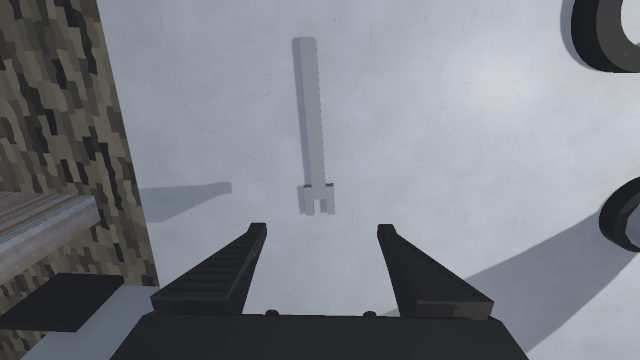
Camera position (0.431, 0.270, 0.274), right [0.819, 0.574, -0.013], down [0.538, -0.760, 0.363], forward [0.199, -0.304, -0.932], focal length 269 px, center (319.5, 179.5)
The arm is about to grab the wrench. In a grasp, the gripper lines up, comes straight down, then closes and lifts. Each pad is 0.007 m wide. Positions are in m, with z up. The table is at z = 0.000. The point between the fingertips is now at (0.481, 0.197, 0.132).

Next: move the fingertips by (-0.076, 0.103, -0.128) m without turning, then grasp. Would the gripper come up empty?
Yes.

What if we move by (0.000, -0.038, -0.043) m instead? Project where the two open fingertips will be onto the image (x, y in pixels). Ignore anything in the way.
(253, 233) and (336, 234)

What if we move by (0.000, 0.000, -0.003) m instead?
(267, 226) and (376, 227)
